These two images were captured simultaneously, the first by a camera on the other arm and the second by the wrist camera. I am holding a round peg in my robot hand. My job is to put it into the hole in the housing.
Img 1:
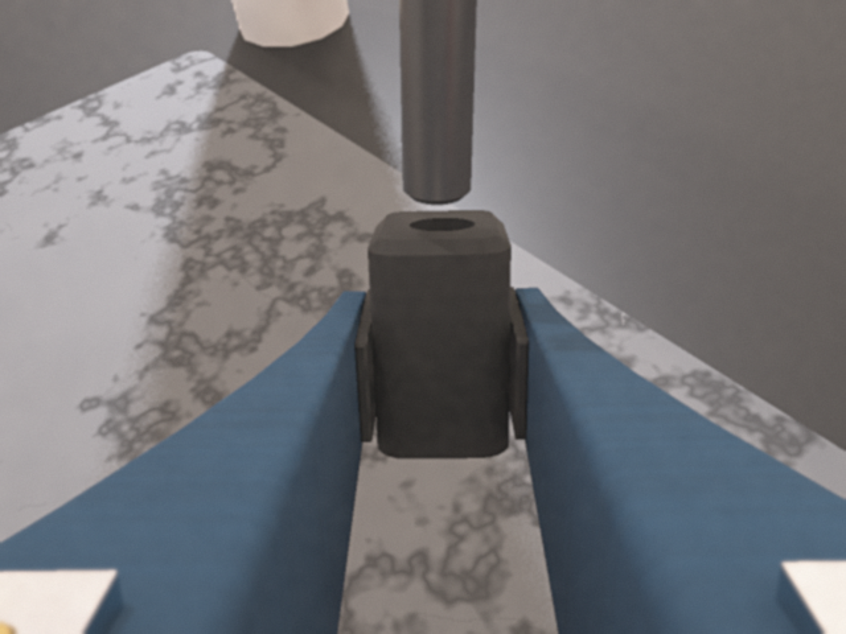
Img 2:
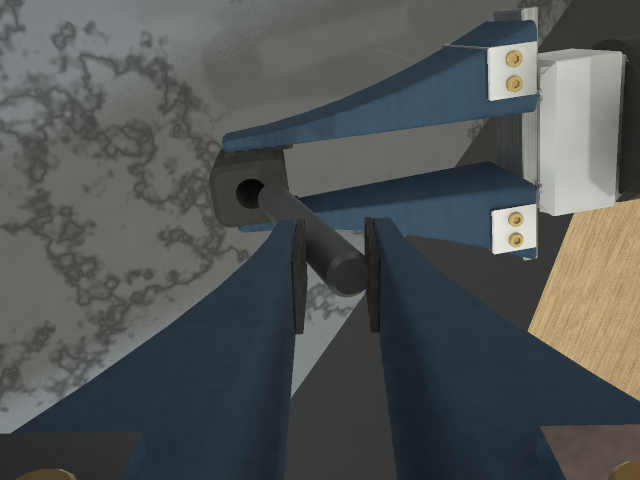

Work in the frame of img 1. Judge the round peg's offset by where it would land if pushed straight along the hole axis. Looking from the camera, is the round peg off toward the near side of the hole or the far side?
Near side

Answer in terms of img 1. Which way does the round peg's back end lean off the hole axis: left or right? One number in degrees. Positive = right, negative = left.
1

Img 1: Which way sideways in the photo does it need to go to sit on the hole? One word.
right

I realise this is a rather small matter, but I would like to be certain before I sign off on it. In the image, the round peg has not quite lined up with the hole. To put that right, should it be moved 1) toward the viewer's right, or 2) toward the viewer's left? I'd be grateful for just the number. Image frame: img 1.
1

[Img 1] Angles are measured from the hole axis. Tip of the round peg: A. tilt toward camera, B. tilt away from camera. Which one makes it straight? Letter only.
A
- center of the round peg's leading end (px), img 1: (436, 195)
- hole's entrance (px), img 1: (442, 224)
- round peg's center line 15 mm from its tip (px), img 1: (437, 94)
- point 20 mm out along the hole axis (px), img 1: (440, 94)
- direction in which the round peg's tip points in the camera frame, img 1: [0.00, 0.86, 0.51]
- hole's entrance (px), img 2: (251, 194)
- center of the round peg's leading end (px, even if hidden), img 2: (272, 198)
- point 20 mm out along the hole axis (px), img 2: (250, 211)
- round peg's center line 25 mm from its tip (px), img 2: (291, 216)
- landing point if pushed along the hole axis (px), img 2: (272, 193)
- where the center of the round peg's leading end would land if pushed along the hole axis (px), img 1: (437, 233)

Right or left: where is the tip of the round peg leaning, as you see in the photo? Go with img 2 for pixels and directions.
left

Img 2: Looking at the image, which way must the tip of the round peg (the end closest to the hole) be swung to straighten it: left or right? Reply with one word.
right

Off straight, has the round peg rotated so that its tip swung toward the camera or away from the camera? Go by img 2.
Away from the camera

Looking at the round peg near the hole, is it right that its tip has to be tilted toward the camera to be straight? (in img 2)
Yes
